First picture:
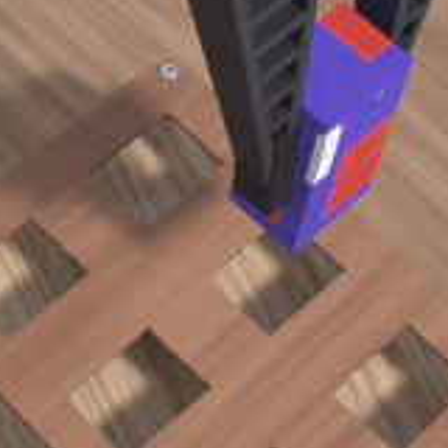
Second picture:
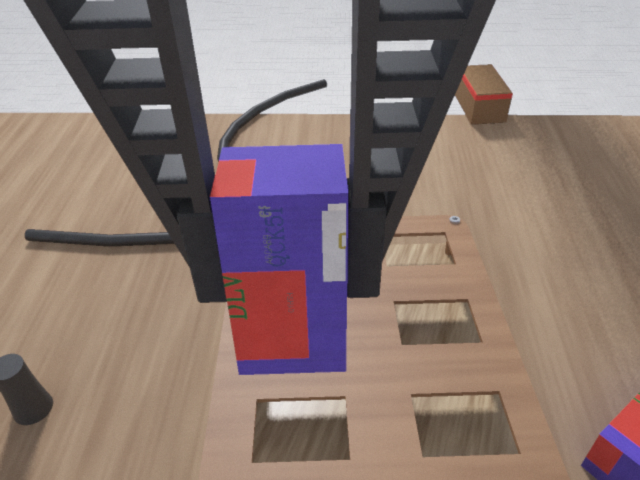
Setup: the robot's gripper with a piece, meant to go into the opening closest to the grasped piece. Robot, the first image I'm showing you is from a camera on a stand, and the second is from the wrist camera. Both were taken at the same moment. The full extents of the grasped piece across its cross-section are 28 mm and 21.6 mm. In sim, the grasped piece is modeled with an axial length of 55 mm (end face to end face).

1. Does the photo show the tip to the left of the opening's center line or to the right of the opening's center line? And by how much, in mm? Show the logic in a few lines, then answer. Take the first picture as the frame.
Tip at [299, 193], opening at [276, 274]
Gap along the axis ≈ 39.5 mm
Pushed straight in, it lands at [277, 272]
Its miss has a component of 0.1 px to the right
Scale that way ≈ 3.77 px/mm
Offset = 0.1 / 3.77 = 0.0 mm
Final answer: 0.0 mm
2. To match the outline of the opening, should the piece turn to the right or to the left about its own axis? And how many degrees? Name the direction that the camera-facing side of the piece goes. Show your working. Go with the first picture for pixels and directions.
Across its tip, its midline runs from [267, 166] to [330, 221]
Matched to the opening, that would run from [267, 166] to [330, 221]
So it's rolled about 0°
Final answer: 0°
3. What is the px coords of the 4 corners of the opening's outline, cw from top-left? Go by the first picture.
[206, 278], [283, 214], [346, 269], [269, 336]
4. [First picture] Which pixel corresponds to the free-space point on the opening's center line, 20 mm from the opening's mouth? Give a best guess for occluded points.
[287, 235]
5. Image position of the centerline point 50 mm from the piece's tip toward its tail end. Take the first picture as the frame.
[332, 75]
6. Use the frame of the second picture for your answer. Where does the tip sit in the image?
[293, 342]
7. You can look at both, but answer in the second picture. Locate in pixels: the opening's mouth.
[301, 427]
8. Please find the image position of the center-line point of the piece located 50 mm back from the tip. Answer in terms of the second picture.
[282, 187]
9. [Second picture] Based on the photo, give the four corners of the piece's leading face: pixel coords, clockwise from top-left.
[245, 316], [341, 313], [346, 371], [238, 375]
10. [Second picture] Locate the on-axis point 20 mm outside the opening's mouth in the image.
[298, 387]
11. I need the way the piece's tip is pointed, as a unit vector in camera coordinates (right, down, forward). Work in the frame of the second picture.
[0.02, 0.80, 0.60]
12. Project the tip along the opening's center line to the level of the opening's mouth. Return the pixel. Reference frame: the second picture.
[299, 428]
